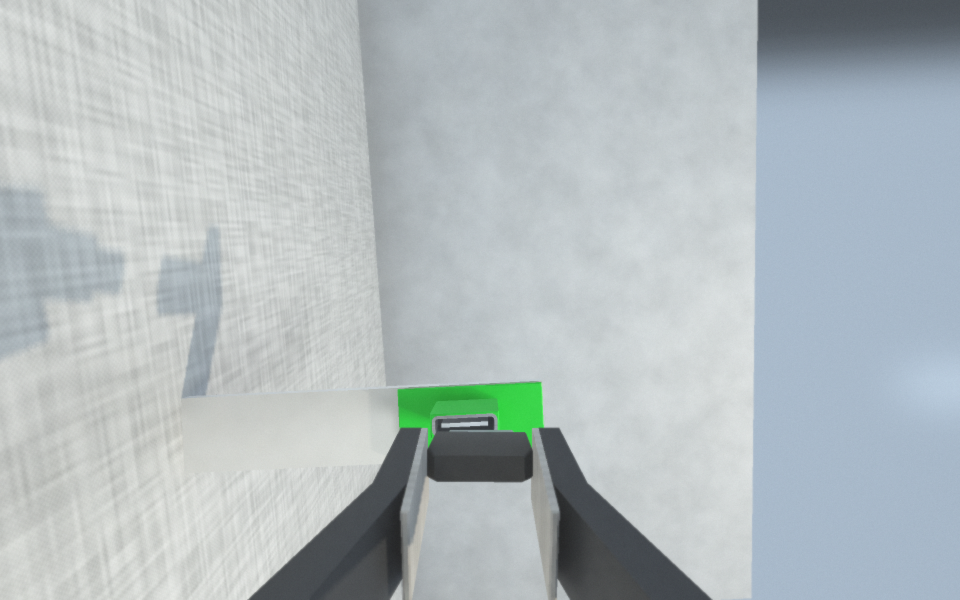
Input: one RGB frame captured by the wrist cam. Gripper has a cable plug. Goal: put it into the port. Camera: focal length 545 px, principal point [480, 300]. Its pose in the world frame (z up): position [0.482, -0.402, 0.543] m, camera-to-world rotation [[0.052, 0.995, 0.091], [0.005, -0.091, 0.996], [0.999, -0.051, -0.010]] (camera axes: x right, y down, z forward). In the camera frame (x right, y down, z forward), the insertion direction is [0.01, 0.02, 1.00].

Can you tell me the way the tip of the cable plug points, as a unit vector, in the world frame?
[0.15, 0.99, 0.00]
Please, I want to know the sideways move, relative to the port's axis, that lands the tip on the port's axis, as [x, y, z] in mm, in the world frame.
[-0.1, 0.0, -5.9]
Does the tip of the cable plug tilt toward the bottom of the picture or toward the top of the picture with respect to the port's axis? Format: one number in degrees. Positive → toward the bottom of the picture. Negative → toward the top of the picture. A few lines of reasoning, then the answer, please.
Tip at [481, 437]
30 mm back along its center line: [479, 460]
If it were straight, that would be at [480, 464]
The difference has a component of 4.6 px toward the top of the picture
At about 3.89 px/mm, that's 4.6 / 3.89 = 1.2 mm
Its tail end leans asin(1.2 / 30) = 2° that way, so its tip points toward the bottom of the picture
Final answer: 2
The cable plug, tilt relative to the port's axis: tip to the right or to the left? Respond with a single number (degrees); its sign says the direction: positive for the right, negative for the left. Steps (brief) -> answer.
Tip at [481, 437]
30 mm back along its center line: [479, 460]
If it were straight, that would be at [480, 464]
The difference has a component of 0.2 px to the left
At about 3.87 px/mm, that's 0.2 / 3.87 = 0.1 mm
Its tail end leans asin(0.1 / 30) = 0° that way
Final answer: 0
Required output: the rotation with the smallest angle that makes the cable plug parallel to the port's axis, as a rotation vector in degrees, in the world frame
[0, 0, 2]
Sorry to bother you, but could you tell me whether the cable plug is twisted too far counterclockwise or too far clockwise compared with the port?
Clockwise
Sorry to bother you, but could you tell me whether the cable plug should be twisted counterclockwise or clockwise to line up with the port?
Counterclockwise
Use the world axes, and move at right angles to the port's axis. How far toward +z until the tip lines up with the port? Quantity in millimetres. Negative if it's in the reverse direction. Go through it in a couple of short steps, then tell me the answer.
Move to the right ≈ -5.9 mm, along [0.05, -0.01, 1.00]
Move toward the bottom of the picture ≈ 0.2 mm, along [0.99, -0.11, -0.05]
z: -5.9 × 1.0 + 0.2 × -0.05 = -5.9 mm
Final answer: -5.9
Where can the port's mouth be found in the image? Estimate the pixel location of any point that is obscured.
[464, 425]
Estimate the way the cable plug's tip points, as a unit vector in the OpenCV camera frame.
[0.01, 0.05, 1.00]
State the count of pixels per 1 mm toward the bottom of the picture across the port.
2.9
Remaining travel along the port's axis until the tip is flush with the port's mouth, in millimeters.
Can't tell exactly from nearly end-on: about 2 to 22 mm. A side view would help.
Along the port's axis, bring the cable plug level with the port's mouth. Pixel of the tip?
[481, 424]
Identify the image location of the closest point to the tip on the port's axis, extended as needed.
[462, 437]
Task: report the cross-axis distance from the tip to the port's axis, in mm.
5.9 mm
